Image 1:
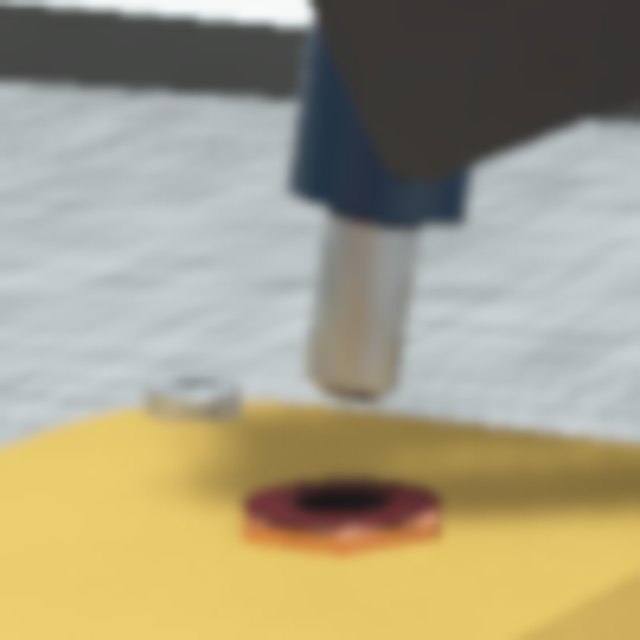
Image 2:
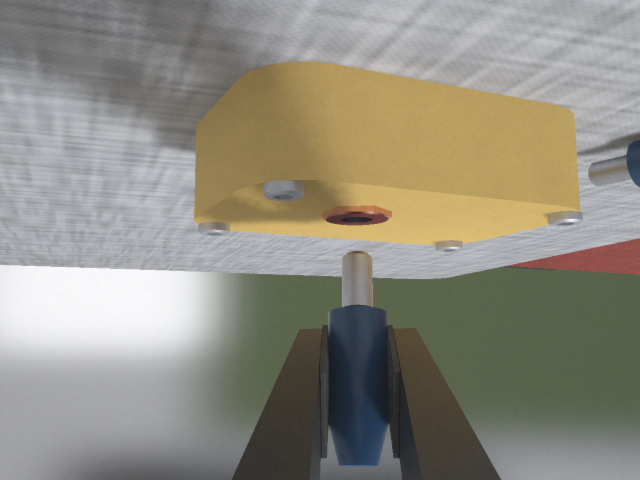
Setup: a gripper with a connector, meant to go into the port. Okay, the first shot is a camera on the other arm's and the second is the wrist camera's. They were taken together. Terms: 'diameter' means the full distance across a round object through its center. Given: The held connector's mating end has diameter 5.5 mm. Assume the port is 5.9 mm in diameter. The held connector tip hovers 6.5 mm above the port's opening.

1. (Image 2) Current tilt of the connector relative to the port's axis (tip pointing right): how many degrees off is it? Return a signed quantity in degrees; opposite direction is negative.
0
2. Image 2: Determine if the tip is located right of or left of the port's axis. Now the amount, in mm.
0 mm
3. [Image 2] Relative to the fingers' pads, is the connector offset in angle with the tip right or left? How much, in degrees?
0°
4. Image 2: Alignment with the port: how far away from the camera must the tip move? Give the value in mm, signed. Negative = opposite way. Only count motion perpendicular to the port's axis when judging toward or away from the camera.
1
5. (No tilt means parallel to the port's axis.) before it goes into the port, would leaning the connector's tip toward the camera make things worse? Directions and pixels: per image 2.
no
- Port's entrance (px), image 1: (342,503)
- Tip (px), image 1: (348,392)
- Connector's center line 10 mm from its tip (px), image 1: (374,221)
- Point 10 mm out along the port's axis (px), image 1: (334,332)
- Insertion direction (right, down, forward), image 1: [-0.02, 0.93, 0.36]
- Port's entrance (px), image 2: (356,219)
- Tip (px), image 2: (357,254)
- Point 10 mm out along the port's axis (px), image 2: (357,273)
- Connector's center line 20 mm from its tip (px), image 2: (357,364)
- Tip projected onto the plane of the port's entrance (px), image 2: (356,218)
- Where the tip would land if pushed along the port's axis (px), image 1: (352,503)
